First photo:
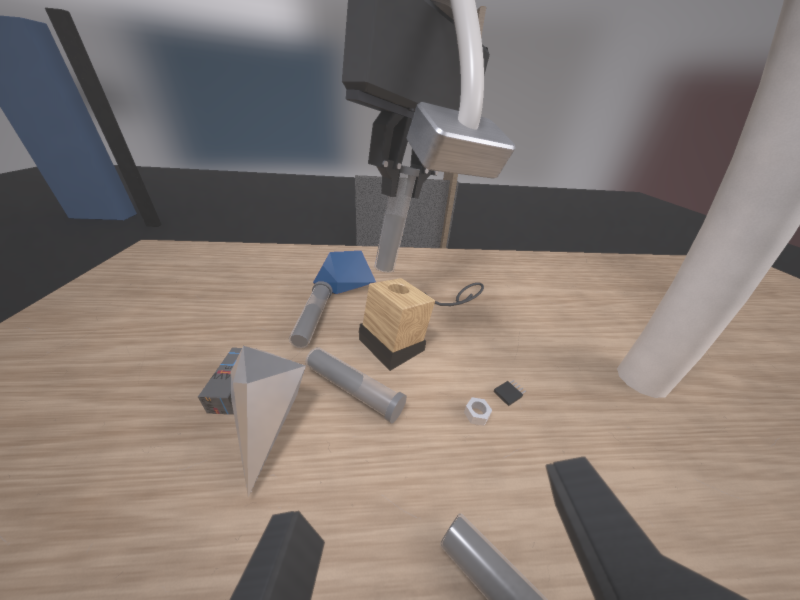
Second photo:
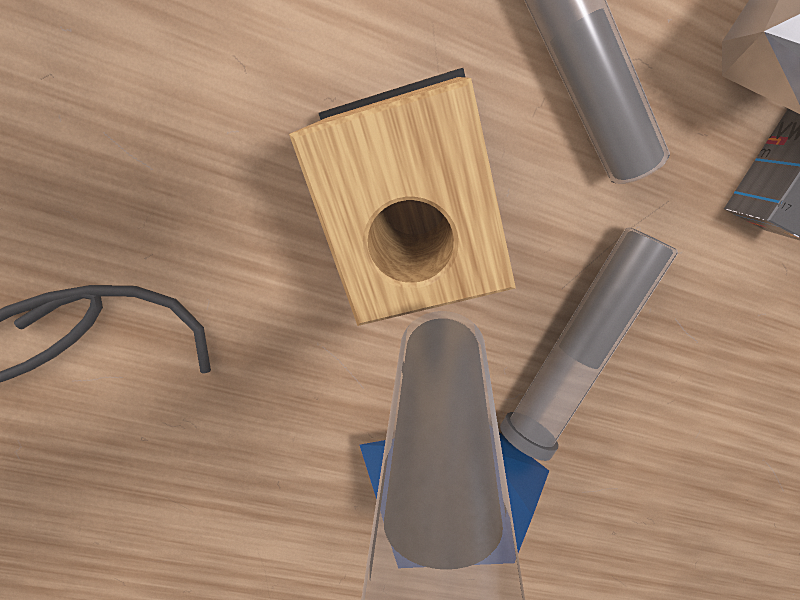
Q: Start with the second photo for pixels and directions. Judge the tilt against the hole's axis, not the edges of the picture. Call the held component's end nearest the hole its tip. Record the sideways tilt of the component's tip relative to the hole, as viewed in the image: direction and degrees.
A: Right, 2°
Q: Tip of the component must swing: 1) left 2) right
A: 1
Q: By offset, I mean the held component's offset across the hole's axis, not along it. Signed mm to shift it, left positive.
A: 8.0 mm
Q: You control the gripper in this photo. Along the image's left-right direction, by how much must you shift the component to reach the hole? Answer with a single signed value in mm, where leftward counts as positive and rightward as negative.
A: +8.0 mm
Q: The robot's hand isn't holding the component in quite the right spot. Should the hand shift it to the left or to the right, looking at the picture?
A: It should shift it to the left.
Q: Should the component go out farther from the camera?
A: No
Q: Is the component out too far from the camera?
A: Yes
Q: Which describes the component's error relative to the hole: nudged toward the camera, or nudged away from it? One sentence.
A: It's nudged away from the camera.
